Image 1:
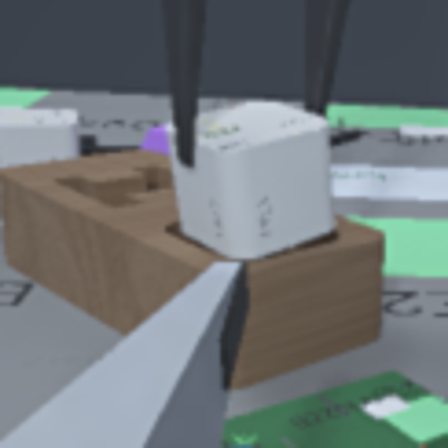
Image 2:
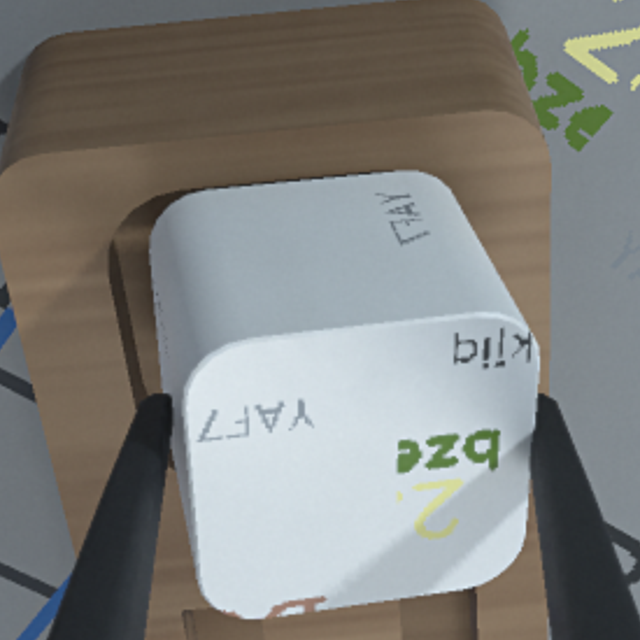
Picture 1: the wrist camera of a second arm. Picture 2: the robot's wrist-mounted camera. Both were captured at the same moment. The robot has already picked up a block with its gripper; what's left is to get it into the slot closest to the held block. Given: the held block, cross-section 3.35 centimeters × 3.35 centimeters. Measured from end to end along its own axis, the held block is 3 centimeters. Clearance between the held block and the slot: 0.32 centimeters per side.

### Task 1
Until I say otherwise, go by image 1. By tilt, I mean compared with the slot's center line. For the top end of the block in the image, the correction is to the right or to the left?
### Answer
right

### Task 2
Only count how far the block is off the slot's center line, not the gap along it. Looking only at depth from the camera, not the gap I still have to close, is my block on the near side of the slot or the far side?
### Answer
It's on the near side.

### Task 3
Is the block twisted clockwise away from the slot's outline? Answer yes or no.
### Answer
Yes

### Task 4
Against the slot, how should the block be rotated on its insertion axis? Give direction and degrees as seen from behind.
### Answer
Anticlockwise 4°

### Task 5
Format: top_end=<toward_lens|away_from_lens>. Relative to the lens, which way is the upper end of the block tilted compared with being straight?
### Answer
top_end=toward_lens

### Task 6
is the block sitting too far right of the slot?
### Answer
yes

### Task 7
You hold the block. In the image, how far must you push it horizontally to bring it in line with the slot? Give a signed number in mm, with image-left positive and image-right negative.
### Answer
+2 mm

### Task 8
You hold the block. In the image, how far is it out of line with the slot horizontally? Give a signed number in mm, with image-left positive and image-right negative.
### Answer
-2 mm
